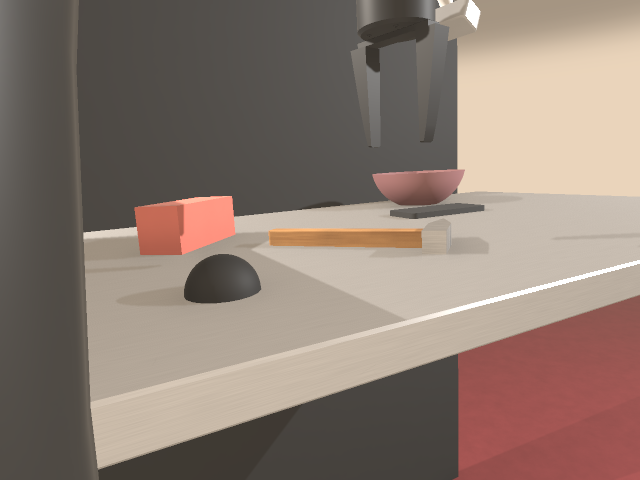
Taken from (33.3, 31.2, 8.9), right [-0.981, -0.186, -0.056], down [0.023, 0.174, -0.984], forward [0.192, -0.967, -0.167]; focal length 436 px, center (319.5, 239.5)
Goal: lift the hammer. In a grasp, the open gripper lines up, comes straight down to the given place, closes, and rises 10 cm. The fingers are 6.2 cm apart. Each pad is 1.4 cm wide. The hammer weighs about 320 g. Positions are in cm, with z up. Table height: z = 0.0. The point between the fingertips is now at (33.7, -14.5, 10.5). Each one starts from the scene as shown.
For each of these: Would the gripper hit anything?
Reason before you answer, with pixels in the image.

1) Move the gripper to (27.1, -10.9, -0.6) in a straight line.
Path of the gripper's tip: (398, 145) to (472, 259)
Height above the table: 10.5 cm to -0.6 cm
After 10.0 cm, a finger hits the hammer at (426, 225).
Answer: Yes

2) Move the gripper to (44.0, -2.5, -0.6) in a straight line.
Path of the gripper's tip: (398, 145) to (275, 284)
Height above the table: 10.5 cm to -0.6 cm
After 18.4 cm, a finger hits the table at (302, 284).
Answer: Yes
